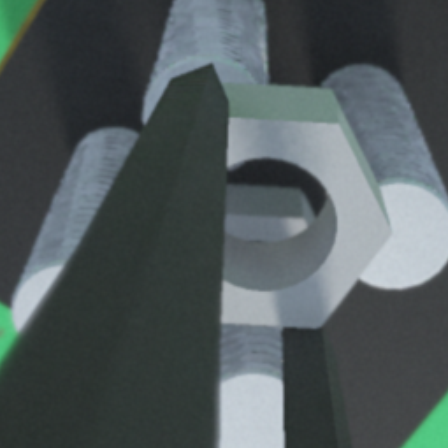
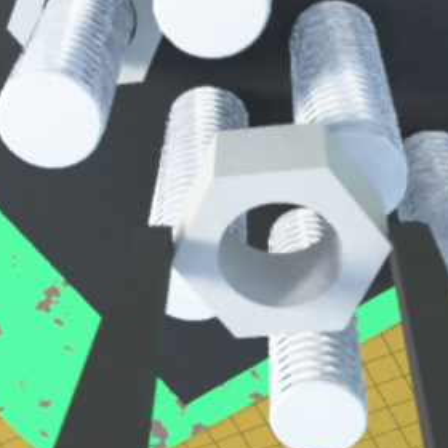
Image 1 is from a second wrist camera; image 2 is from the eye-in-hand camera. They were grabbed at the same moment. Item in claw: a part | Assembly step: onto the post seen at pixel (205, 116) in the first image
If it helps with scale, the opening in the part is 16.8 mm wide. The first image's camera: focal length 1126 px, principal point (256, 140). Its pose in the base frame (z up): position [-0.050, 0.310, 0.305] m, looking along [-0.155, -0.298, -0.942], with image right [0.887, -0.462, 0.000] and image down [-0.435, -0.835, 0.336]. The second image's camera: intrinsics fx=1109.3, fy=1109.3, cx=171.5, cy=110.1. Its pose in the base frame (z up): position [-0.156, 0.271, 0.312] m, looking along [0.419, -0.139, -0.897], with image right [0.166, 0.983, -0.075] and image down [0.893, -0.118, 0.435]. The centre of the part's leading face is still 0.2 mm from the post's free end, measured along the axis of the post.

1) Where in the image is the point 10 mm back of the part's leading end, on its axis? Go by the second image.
(279, 241)
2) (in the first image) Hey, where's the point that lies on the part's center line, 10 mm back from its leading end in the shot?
(264, 213)
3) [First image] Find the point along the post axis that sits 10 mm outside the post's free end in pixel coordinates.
(201, 144)
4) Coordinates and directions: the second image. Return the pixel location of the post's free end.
(353, 181)
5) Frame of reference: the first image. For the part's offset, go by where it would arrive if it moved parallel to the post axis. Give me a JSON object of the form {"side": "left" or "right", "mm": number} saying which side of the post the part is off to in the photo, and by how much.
{"side": "right", "mm": 7.6}
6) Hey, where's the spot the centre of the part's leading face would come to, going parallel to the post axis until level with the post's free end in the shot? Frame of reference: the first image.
(263, 181)
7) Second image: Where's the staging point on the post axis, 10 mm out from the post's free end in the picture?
(358, 217)
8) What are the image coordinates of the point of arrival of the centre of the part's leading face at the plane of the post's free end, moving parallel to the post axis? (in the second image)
(278, 203)
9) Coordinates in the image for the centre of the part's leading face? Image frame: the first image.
(263, 181)
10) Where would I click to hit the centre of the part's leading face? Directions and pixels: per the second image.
(278, 204)
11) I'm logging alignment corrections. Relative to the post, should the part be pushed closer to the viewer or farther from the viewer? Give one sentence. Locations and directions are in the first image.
It should be pushed closer to the viewer.
